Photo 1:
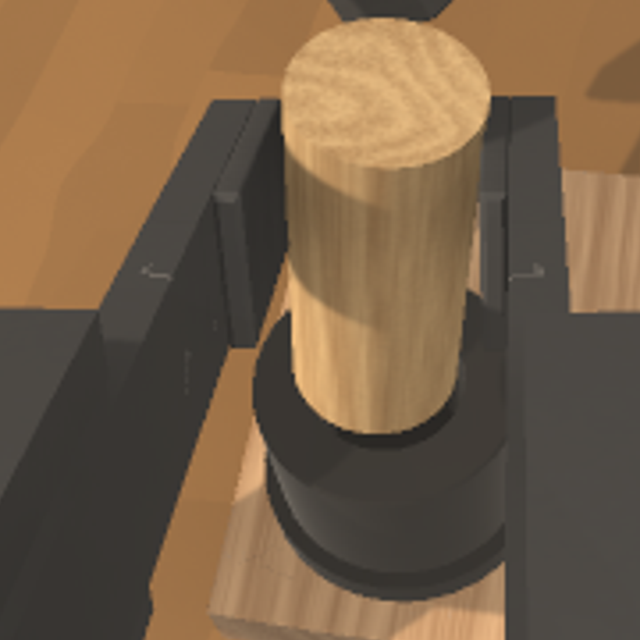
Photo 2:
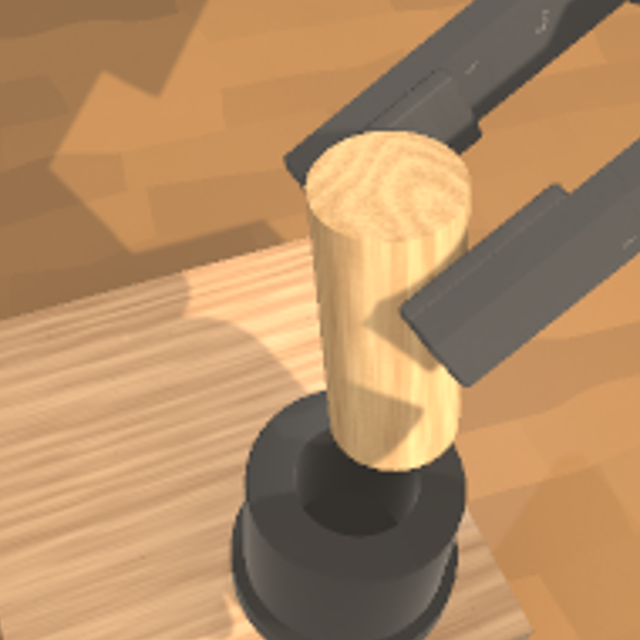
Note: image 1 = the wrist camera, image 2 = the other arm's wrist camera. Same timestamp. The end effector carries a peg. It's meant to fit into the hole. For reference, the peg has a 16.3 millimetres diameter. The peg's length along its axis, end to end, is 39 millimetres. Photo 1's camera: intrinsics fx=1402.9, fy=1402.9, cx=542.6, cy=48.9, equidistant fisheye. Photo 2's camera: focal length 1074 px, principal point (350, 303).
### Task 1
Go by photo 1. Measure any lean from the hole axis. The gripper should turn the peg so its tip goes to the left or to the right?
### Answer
So the tip goes to the right.
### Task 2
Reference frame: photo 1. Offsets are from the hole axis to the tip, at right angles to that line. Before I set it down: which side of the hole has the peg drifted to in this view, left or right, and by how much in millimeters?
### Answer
Left, 1 millimeter
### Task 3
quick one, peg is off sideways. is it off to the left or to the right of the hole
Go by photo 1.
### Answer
to the left
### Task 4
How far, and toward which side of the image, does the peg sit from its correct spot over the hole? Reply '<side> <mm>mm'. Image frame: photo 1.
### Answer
left 1mm
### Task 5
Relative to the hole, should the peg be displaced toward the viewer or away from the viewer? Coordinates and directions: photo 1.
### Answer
Away from the viewer
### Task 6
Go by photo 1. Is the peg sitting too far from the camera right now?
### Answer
No
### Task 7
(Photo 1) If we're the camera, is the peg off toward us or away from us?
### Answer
toward us
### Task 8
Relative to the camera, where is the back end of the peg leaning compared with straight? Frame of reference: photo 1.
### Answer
Away from the camera
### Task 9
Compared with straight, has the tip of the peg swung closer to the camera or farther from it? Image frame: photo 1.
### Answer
closer
